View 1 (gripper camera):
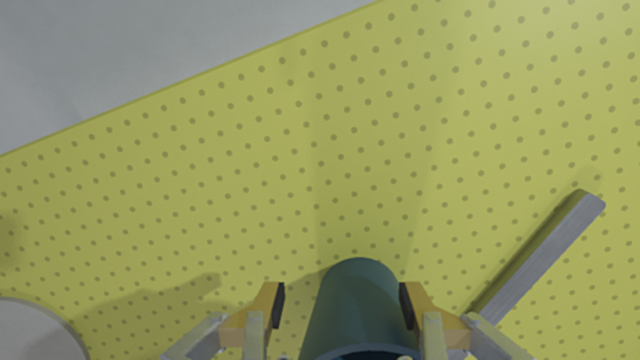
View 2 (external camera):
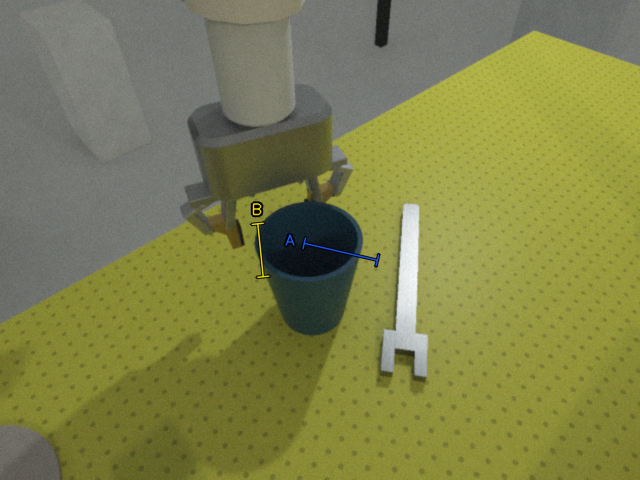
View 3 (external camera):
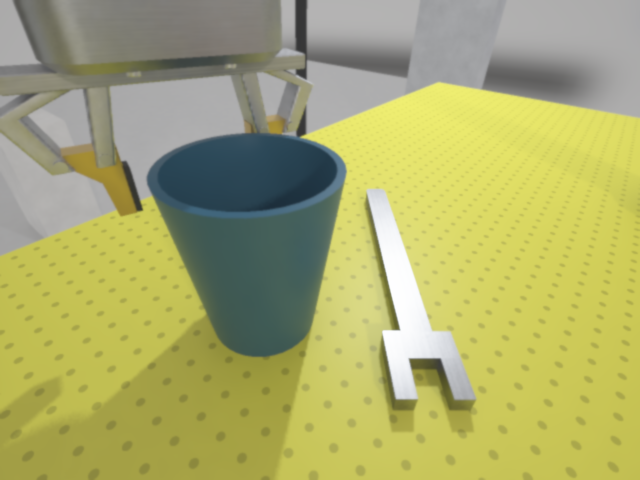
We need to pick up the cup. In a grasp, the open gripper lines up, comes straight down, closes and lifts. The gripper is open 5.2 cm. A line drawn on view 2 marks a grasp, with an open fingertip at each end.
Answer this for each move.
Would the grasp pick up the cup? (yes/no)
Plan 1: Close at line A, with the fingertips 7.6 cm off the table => yes
